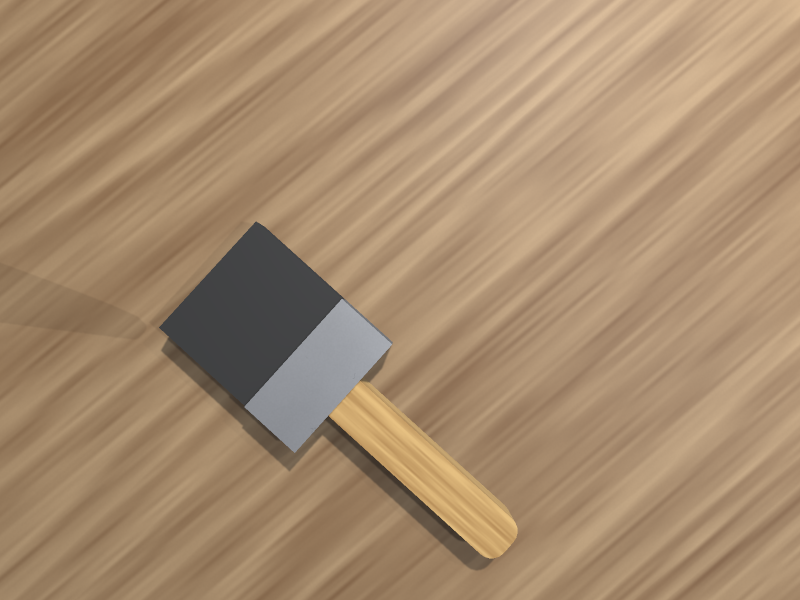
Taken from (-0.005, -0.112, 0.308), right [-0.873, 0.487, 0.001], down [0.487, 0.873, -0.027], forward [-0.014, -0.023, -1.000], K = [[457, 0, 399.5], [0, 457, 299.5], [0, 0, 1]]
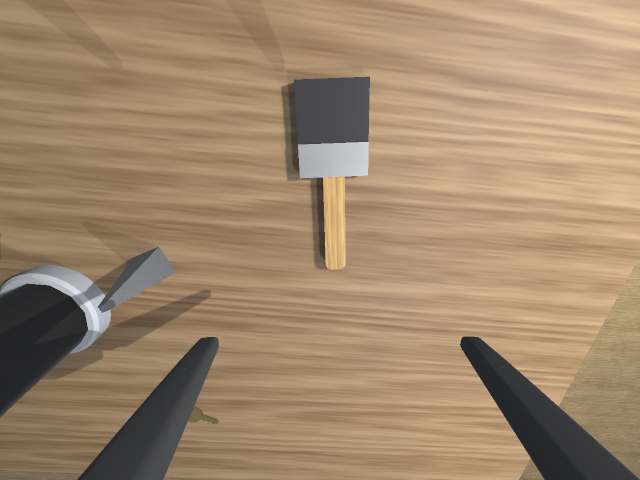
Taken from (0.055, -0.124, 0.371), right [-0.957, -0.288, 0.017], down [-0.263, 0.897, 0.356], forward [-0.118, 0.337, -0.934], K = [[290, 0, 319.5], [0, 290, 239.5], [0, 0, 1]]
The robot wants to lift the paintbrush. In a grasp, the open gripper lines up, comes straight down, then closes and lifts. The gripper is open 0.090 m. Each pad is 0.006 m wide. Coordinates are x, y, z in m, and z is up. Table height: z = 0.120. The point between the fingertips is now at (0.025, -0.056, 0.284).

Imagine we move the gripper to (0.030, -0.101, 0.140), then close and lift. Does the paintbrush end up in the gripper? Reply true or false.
false
